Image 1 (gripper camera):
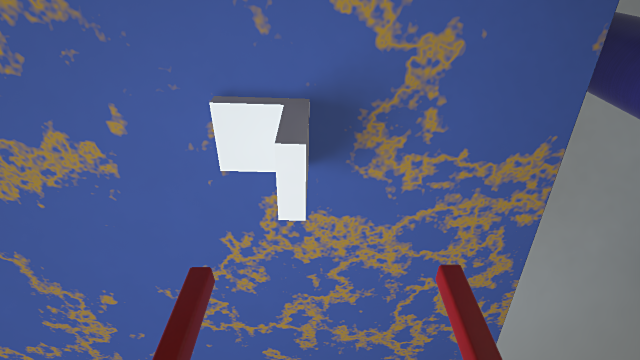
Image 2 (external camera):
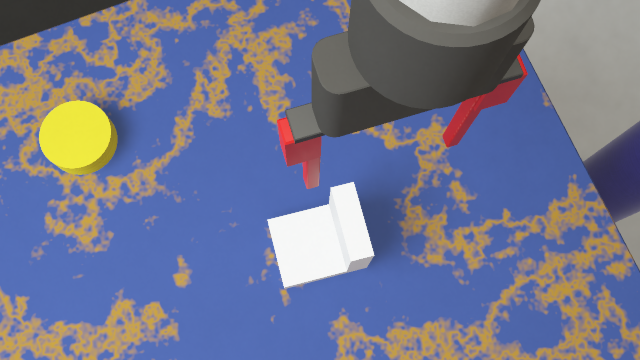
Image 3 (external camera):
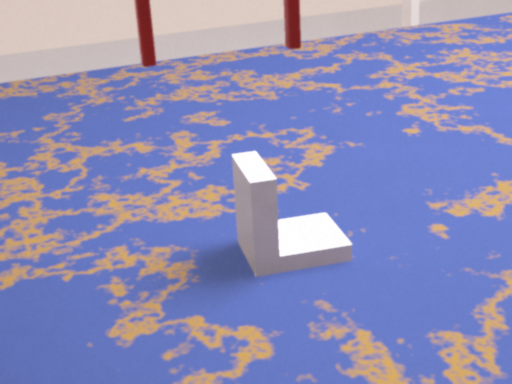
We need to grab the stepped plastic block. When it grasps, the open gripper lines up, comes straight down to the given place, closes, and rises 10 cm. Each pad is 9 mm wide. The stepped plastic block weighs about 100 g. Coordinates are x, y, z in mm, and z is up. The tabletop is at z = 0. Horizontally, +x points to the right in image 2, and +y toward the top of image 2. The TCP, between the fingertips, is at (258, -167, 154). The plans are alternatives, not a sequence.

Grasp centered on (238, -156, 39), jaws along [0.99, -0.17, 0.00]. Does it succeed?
No

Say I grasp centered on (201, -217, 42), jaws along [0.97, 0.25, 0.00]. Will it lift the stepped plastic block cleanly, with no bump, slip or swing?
No.

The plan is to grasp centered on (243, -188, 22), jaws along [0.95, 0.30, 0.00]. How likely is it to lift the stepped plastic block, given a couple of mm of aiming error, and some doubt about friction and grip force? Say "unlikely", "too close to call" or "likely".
likely
